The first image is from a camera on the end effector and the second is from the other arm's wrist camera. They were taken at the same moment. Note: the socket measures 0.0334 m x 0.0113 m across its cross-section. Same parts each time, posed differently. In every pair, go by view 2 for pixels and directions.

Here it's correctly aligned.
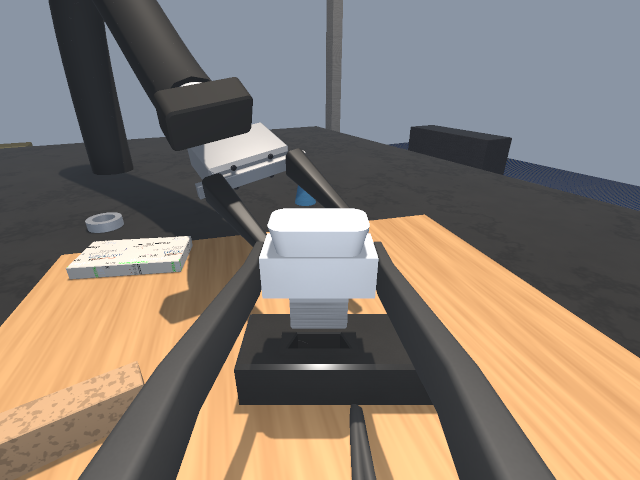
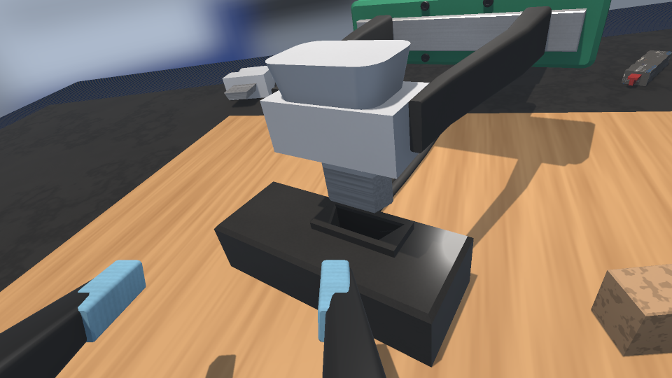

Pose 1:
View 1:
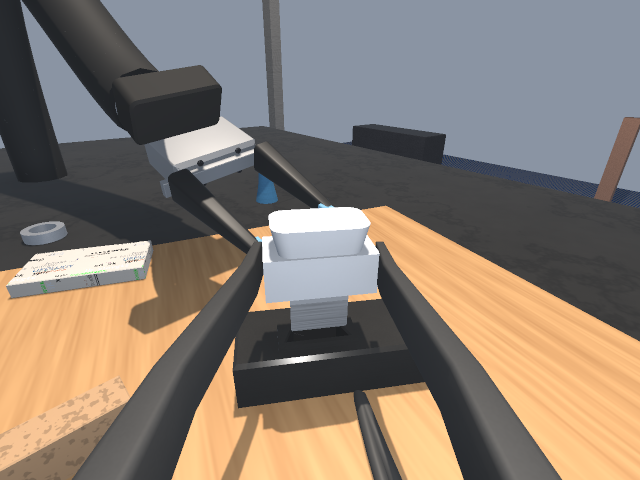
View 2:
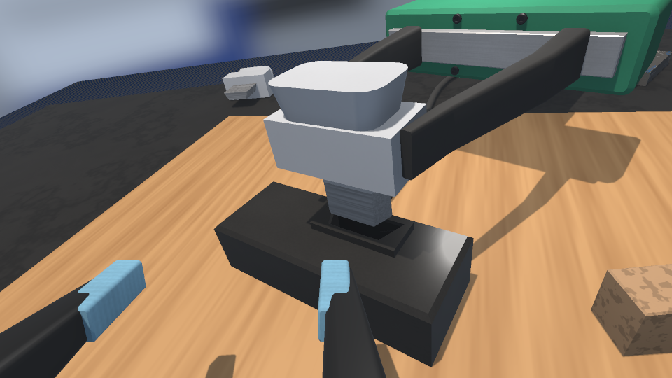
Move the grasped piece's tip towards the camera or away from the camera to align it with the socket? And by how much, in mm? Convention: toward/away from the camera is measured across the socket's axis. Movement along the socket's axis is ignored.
0 mm
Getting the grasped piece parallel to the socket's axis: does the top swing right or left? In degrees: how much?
0 deg

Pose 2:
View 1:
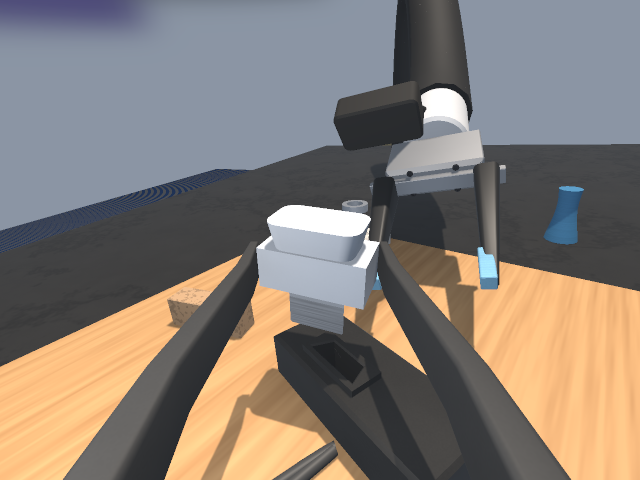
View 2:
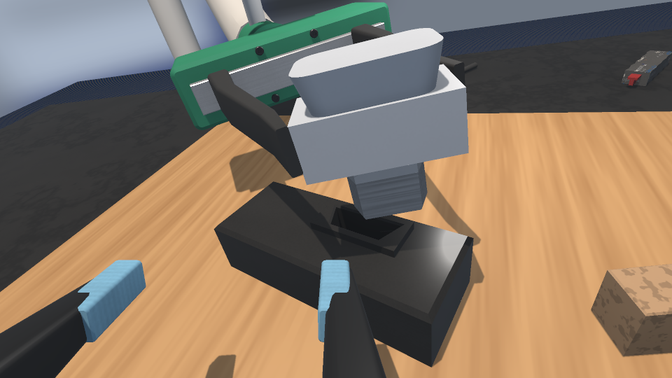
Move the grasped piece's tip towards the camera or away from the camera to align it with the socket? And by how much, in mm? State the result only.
away, 8 mm
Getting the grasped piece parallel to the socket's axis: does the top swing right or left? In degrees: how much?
right, 5 deg

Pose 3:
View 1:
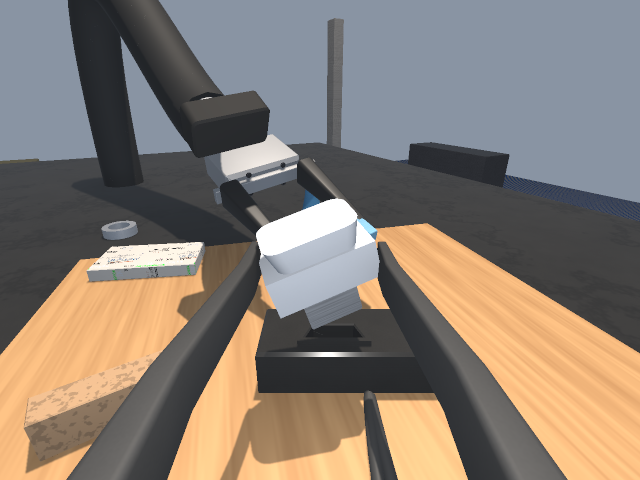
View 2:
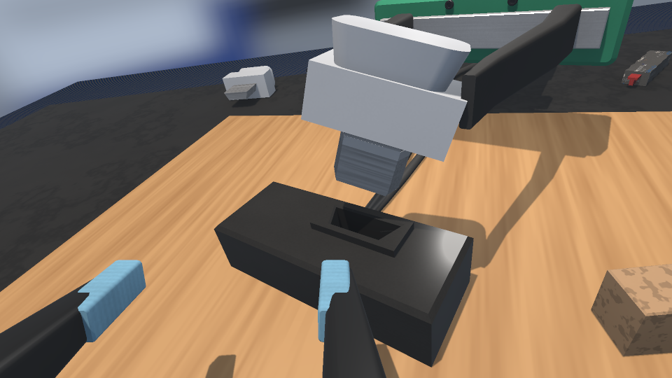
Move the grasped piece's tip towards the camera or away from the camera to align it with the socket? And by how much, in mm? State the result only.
towards, 6 mm
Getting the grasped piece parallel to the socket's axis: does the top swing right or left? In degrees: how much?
left, 19 deg

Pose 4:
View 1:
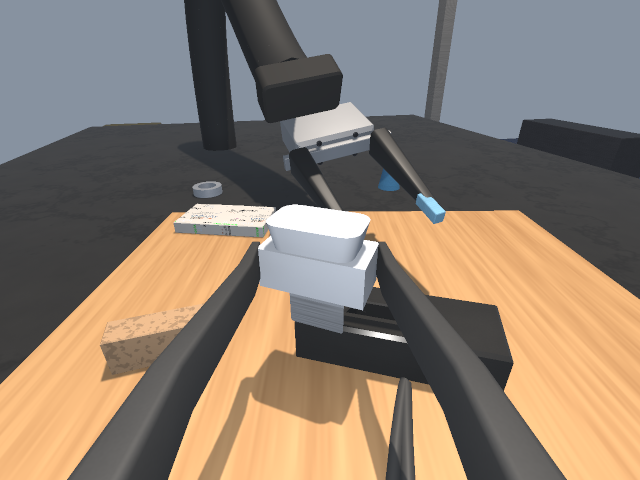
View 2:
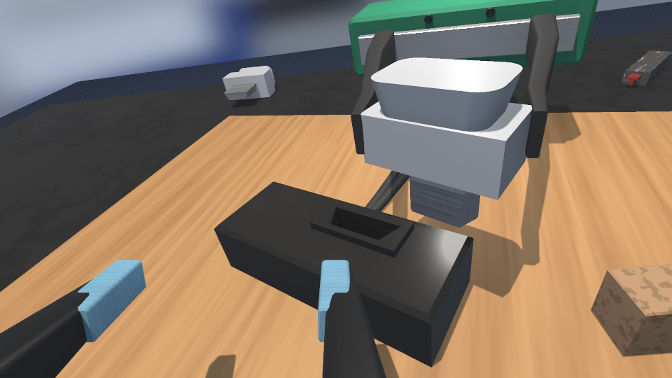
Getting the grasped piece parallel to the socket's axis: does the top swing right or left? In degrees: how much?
0 deg
